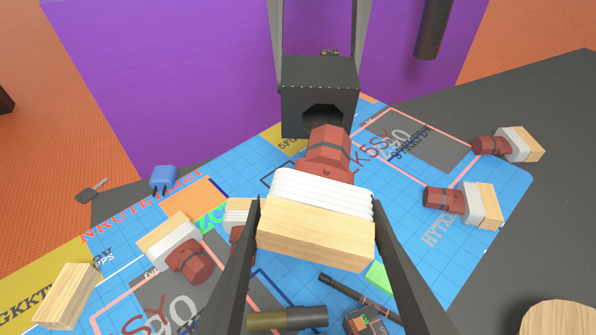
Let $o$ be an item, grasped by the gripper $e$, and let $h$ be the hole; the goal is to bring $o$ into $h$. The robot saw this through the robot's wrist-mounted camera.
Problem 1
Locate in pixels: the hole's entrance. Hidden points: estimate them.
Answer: [322, 120]

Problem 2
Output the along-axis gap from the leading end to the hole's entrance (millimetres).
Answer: 15.9

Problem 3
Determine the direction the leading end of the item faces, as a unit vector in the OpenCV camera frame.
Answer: [0.18, -0.75, 0.63]

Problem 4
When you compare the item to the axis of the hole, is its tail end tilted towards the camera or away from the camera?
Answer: Towards

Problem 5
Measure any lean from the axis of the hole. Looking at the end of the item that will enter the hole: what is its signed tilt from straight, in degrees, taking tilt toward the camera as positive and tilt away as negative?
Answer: -2.0°

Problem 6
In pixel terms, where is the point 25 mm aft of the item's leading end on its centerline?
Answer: [325, 167]

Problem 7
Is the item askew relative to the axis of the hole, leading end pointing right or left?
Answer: Right

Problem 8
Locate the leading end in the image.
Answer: [329, 139]

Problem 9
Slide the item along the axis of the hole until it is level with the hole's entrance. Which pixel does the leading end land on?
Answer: [328, 123]

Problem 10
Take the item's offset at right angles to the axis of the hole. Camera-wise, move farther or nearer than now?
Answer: Nearer

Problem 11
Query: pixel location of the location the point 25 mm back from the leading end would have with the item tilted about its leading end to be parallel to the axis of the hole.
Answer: [332, 168]

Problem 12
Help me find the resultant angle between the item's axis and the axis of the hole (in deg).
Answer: 10.1
